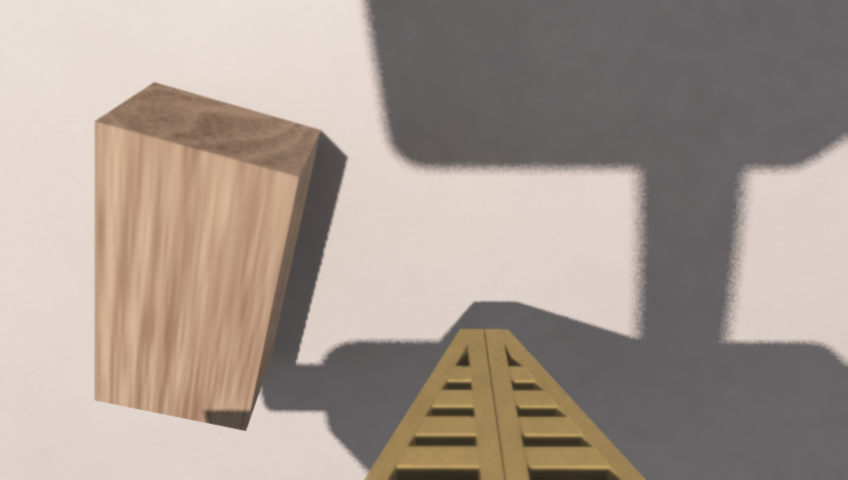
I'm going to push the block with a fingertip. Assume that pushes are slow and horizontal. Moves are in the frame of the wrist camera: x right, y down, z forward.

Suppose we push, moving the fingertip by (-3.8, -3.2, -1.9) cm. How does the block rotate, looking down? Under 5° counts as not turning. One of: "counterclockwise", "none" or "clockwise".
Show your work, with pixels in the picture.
The push goes from (482, 350) to (241, 161).
In the picture, it goes mostly left.
The center of mass is at (203, 270). Projected to the push's height, it's at (195, 284).
The push's line passes above the center of mass.
Pushing left, above the center of mass, turns it counterclockwise.
Answer: counterclockwise

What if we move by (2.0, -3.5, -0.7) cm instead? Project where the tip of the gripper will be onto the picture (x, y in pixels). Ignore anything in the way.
(602, 152)
